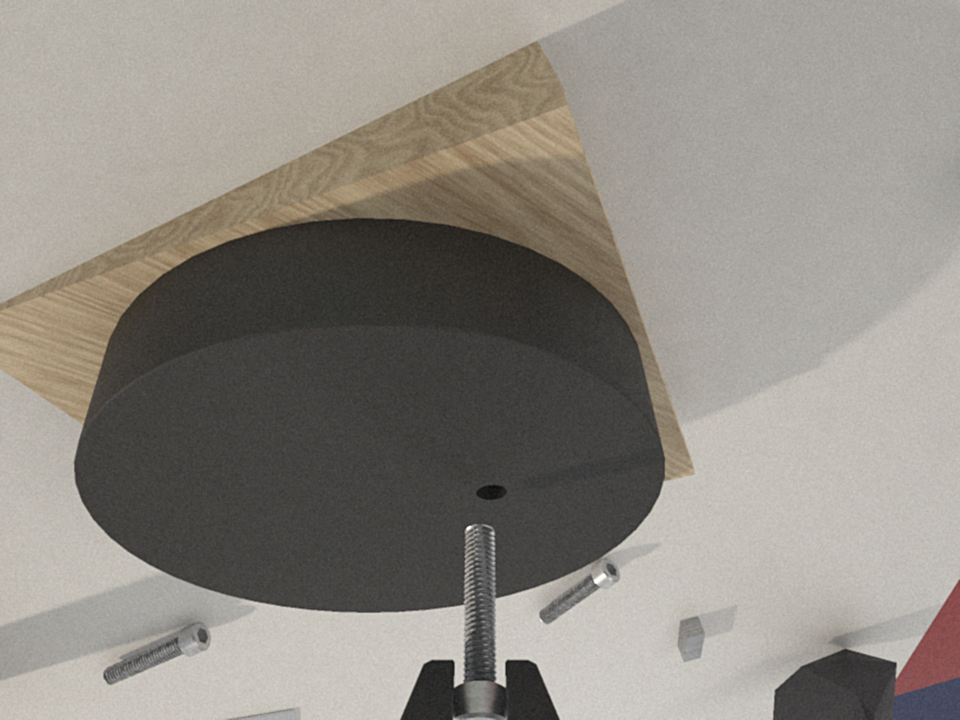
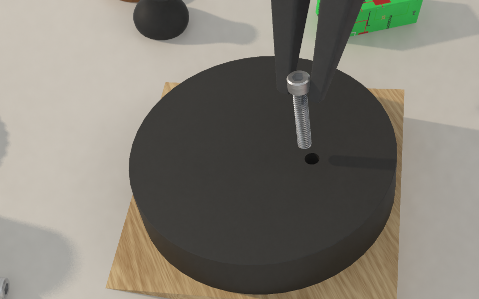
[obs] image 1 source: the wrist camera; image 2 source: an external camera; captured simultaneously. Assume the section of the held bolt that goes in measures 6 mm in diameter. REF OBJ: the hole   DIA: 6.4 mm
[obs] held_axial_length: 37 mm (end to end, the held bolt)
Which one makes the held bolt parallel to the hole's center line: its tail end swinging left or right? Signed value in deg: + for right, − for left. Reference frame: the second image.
0

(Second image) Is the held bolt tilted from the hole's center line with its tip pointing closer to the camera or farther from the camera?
closer

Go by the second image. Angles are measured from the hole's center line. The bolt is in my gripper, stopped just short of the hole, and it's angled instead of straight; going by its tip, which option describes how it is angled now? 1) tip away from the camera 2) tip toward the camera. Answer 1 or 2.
2

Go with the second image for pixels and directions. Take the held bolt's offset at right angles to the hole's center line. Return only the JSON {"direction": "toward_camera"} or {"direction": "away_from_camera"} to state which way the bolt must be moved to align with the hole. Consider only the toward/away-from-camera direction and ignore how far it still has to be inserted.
{"direction": "toward_camera"}

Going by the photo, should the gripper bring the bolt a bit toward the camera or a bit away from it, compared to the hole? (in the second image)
A bit toward the camera, 1 mm.

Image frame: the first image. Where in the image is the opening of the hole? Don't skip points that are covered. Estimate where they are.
(491, 492)

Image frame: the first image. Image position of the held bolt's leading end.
(480, 530)

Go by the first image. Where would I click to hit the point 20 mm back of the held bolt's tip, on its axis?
(480, 626)

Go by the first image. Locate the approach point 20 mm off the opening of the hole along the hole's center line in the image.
(498, 585)

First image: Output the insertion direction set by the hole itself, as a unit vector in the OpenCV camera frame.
[-0.06, -0.78, 0.62]

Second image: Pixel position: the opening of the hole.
(312, 158)

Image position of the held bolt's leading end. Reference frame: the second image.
(304, 144)

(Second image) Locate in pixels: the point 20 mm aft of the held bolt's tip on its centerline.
(301, 109)

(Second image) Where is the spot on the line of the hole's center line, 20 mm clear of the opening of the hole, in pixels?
(309, 128)

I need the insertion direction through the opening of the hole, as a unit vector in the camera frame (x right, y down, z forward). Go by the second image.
[0.11, 0.64, 0.76]

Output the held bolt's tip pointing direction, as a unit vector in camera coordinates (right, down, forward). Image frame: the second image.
[0.12, 0.71, 0.69]

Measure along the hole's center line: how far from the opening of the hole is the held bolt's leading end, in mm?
8 mm

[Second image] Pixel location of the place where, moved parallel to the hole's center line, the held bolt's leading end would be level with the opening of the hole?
(305, 156)

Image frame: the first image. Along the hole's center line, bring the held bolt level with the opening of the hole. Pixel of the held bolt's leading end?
(477, 493)

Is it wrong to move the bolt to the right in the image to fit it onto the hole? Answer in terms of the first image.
No

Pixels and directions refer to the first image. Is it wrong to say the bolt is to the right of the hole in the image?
Yes
